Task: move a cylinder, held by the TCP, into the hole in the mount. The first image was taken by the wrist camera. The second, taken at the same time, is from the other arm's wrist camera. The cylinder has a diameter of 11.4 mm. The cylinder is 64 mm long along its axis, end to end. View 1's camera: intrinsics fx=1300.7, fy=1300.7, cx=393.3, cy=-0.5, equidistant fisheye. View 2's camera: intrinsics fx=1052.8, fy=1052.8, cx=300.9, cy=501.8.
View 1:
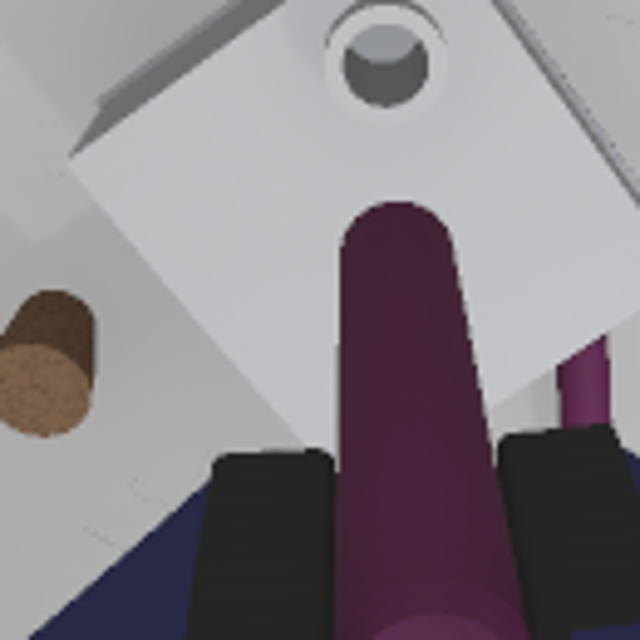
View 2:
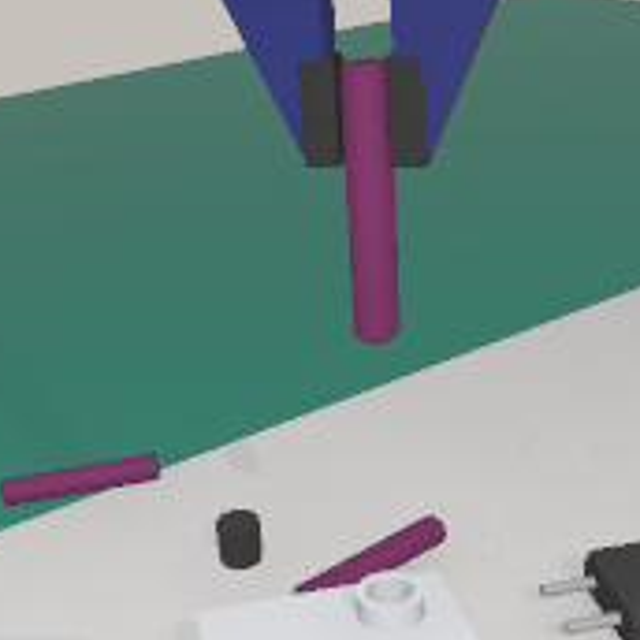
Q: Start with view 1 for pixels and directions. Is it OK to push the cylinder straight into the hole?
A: Yes. It's lined up and straight, so push it straight in.

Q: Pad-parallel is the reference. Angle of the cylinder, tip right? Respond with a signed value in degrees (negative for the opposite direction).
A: 0
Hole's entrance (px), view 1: (385, 65)
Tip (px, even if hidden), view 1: (396, 248)
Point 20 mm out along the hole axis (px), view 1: (388, 101)
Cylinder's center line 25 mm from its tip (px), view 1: (406, 363)
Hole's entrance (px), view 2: (389, 590)
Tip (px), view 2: (377, 337)
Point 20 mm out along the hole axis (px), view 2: (386, 529)
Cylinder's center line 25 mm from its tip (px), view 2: (372, 237)
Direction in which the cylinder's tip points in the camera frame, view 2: [0.08, 0.87, 0.49]
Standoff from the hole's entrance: 75 mm
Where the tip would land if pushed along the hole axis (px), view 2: (388, 588)
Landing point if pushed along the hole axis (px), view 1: (382, 61)

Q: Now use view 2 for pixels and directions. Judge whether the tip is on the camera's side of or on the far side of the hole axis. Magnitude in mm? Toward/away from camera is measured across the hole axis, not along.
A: 1 mm to the far side

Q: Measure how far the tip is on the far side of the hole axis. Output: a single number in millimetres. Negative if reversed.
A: 1
